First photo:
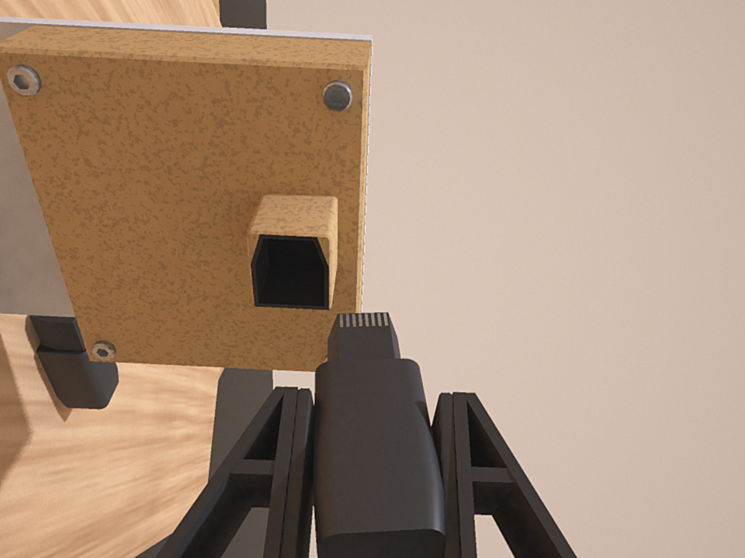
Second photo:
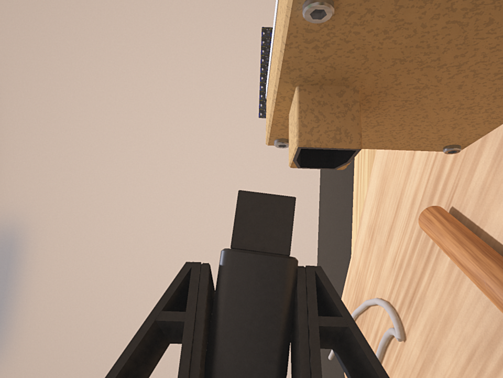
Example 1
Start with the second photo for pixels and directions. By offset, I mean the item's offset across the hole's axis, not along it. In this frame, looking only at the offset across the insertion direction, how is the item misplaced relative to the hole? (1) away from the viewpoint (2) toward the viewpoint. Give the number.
2

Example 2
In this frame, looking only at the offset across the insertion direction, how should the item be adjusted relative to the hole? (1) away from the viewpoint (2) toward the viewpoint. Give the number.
1

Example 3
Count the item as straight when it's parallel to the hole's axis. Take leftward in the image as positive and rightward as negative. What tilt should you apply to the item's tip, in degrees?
6°

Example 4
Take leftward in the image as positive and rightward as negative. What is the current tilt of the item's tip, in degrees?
-6°

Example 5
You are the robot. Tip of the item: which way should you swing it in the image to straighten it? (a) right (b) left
b

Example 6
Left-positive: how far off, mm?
13.9 mm

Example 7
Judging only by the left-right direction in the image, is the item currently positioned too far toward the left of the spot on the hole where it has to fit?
Yes

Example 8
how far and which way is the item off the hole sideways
13.9 mm left
